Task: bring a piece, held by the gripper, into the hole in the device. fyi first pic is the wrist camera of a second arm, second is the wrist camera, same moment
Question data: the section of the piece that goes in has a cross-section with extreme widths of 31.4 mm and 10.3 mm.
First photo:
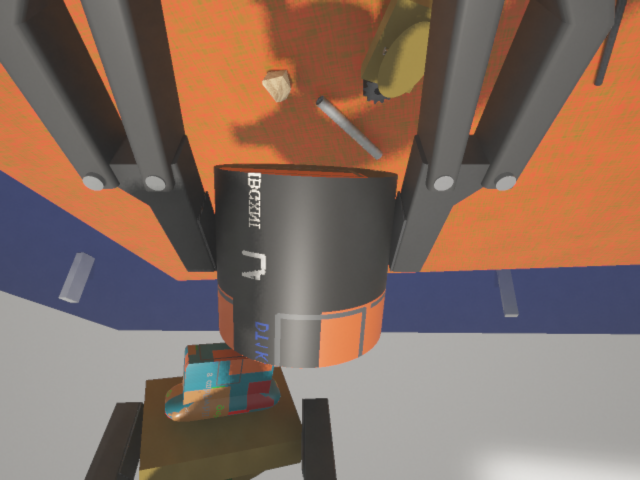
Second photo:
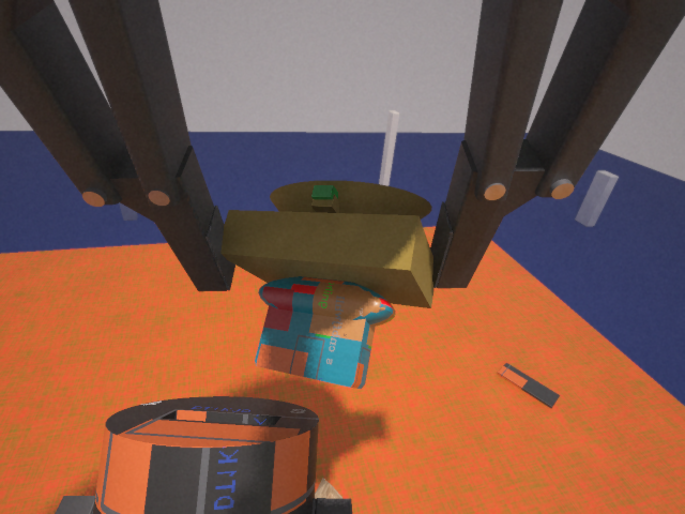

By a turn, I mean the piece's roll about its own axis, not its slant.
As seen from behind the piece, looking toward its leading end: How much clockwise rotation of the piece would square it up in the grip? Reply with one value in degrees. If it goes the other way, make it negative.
-19.6
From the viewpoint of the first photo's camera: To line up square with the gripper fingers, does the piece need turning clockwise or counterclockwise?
clockwise
